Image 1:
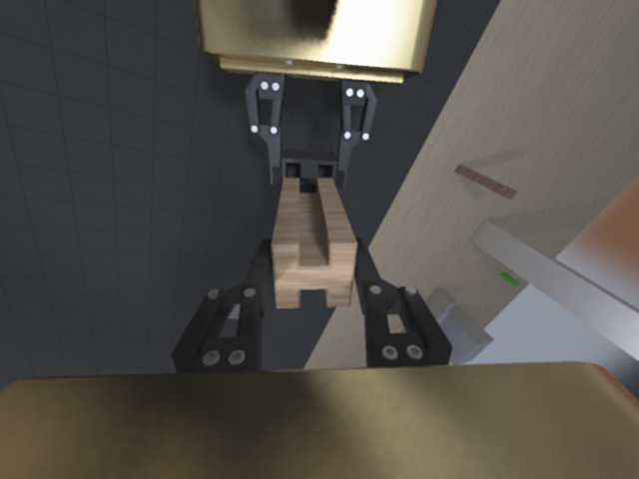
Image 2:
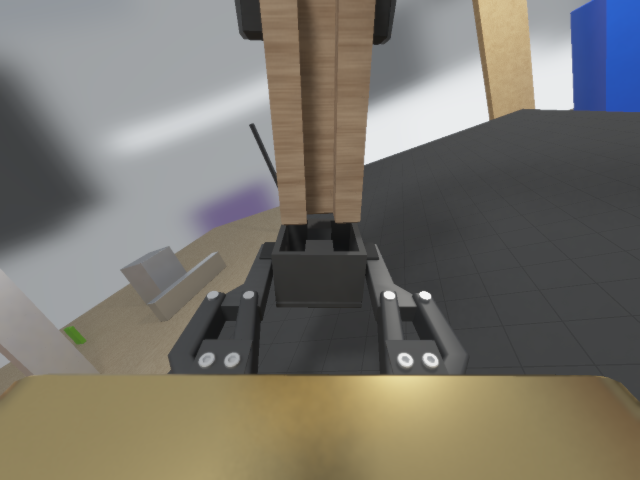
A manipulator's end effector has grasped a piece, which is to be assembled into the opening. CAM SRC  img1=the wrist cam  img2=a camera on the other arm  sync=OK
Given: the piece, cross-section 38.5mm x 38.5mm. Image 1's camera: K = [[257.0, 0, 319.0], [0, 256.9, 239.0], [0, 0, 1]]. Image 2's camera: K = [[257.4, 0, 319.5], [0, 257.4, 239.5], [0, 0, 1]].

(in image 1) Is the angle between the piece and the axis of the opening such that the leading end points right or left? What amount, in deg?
1° left

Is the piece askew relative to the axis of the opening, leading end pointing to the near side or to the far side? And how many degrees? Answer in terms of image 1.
2° to the far side

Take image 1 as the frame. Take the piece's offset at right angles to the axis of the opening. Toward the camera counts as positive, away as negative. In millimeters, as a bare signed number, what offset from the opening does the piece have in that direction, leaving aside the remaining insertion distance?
-8.2

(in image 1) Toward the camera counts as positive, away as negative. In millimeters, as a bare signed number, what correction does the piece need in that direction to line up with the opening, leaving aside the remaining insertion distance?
8.2

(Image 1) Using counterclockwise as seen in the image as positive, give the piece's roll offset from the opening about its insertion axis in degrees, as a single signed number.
3

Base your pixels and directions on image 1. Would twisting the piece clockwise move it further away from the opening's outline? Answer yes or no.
No
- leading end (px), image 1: (308, 200)
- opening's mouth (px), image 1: (308, 186)
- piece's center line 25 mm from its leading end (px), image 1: (309, 212)
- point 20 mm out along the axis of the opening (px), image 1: (308, 195)
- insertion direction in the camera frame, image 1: [-0.04, -0.53, 0.85]
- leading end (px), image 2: (319, 209)
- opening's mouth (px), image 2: (319, 233)
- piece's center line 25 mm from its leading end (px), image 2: (318, 164)
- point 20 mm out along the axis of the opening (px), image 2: (319, 198)
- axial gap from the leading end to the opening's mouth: 10.9 mm
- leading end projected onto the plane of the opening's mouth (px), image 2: (319, 227)
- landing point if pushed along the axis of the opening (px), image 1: (308, 195)
